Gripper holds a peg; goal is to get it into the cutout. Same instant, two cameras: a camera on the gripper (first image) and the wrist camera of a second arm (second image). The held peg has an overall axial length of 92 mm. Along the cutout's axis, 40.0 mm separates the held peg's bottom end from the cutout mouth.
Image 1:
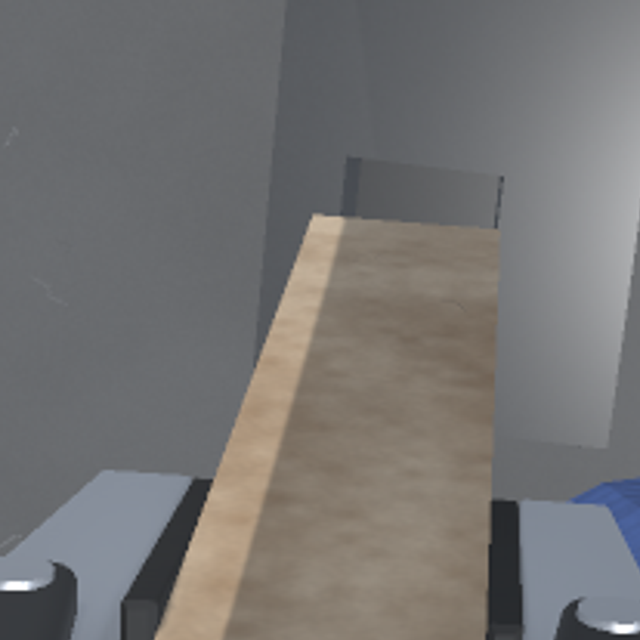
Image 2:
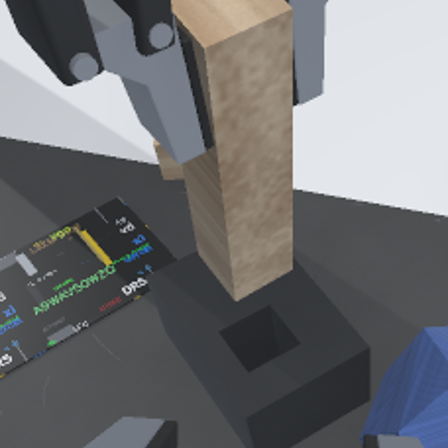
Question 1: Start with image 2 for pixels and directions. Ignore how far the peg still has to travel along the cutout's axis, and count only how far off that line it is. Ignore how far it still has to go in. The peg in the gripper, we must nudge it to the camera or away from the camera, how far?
Away from the camera, 0.9 mm.
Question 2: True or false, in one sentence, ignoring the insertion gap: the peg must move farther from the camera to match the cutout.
True, it must move farther from the camera.
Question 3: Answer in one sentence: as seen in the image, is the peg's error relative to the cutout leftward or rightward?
Its error is rightward.
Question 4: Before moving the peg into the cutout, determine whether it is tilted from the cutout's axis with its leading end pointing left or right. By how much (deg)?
left, 4 degrees
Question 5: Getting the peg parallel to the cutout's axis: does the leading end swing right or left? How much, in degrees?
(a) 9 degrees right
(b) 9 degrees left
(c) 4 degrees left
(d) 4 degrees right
d
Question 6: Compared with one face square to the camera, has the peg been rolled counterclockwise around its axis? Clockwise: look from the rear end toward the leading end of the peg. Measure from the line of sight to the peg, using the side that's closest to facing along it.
yes
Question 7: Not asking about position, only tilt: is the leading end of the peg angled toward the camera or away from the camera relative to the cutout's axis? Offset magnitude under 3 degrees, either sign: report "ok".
away
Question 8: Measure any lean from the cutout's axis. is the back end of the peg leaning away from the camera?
no
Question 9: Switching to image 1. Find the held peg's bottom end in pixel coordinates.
(401, 310)
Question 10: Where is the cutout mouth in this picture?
(416, 244)
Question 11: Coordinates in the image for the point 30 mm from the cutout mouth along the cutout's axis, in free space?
(405, 284)
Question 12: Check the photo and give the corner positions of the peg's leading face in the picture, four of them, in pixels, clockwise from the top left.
(313, 214), (500, 229), (486, 401), (306, 388)
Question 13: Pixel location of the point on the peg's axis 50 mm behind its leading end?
(364, 513)
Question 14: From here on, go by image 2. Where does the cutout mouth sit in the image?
(259, 337)
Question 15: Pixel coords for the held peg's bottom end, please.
(245, 261)
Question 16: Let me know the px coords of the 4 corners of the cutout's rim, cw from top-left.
(218, 331), (269, 304), (301, 343), (248, 373)
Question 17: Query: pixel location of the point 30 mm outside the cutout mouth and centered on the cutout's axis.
(247, 281)
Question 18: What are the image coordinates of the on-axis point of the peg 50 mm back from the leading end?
(234, 145)
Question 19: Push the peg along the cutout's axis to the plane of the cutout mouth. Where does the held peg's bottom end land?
(261, 339)
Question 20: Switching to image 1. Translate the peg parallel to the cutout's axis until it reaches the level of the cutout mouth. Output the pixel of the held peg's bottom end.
(417, 252)
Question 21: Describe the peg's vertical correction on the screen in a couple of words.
Move it up
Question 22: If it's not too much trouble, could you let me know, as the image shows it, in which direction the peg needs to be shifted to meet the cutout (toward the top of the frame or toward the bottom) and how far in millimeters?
Toward the top of the frame, 1.1 mm
